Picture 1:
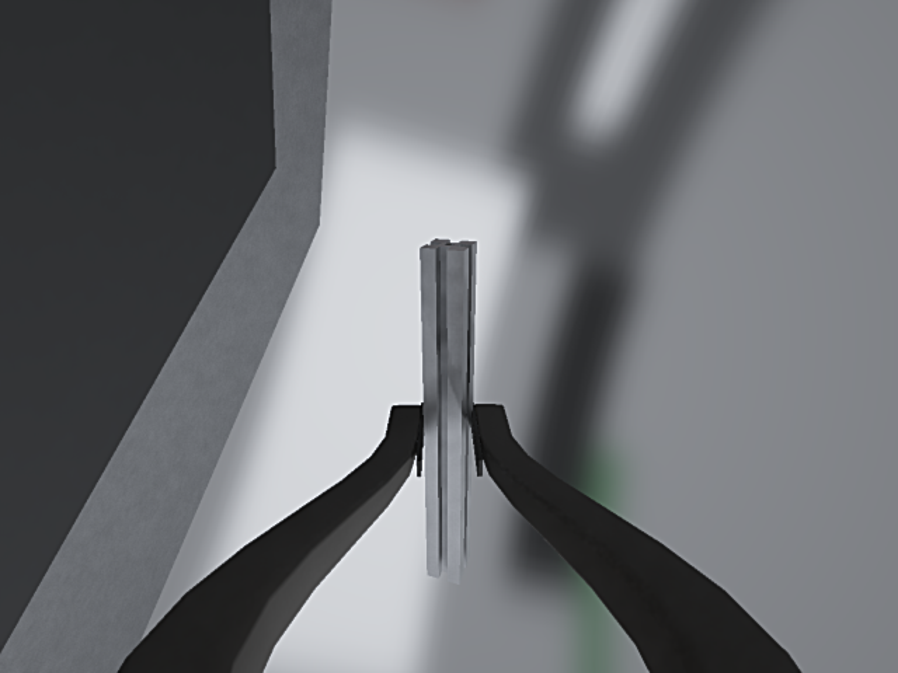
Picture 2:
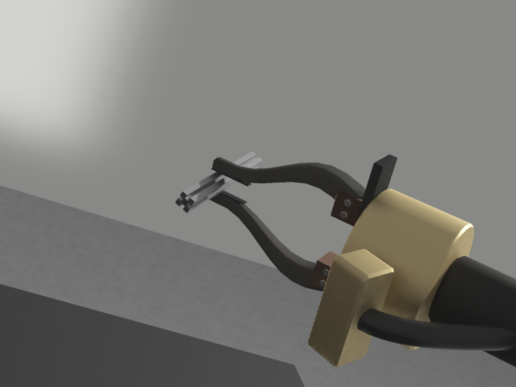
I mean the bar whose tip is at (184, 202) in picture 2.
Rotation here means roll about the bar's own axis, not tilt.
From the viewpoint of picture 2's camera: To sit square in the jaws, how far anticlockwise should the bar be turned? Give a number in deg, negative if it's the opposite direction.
20
